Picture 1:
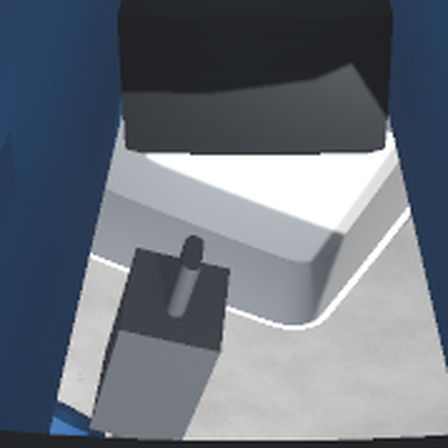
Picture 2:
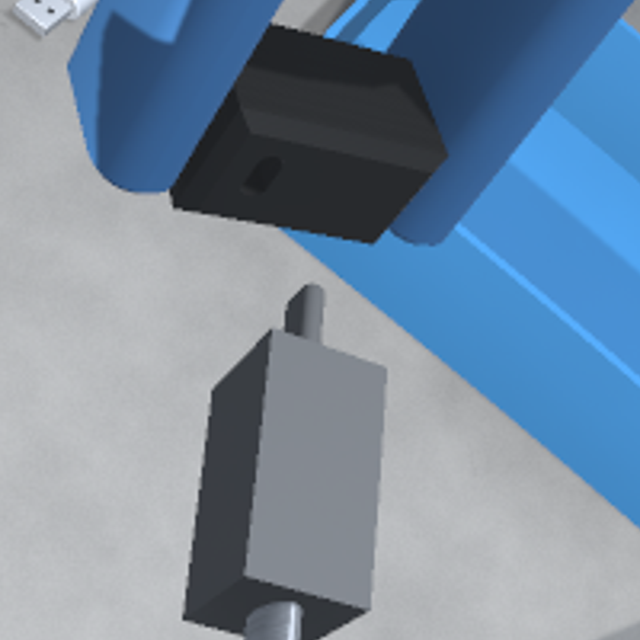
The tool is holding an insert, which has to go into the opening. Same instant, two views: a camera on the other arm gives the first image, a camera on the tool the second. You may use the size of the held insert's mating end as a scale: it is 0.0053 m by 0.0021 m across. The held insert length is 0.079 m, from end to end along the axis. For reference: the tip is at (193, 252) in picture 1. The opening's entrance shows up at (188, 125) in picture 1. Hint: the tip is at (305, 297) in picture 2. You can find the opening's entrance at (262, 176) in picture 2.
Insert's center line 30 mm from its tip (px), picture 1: (142, 393)
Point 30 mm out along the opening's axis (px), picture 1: (196, 337)
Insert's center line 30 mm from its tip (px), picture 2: (275, 601)
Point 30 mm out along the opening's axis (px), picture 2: (334, 432)
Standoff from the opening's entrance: 16 mm
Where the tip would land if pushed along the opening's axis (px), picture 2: (268, 169)
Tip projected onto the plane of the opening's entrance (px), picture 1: (189, 130)
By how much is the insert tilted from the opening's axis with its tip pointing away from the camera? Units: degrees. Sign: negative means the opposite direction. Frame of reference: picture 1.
-11
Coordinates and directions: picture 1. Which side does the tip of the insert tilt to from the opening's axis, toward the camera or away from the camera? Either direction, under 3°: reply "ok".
Toward
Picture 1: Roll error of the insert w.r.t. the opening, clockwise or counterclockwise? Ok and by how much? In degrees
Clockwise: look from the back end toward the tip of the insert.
Counterclockwise, 3°
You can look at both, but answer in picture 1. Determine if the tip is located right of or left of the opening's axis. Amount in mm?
0 mm
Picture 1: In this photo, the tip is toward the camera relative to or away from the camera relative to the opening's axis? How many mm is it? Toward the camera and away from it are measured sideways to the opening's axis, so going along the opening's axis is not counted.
Toward, 1 mm
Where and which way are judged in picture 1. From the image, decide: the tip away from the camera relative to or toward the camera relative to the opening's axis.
Toward
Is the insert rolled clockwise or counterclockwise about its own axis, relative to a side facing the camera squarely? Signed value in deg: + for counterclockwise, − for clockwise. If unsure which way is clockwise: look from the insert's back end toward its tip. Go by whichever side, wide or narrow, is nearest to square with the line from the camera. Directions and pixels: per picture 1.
-8
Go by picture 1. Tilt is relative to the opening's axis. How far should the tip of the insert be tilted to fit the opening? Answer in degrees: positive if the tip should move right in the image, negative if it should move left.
-14°
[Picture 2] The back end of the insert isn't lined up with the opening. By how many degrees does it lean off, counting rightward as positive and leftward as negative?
-18°
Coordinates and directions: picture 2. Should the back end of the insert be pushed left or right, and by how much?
Right, 18°
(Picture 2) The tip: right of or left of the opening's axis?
Right
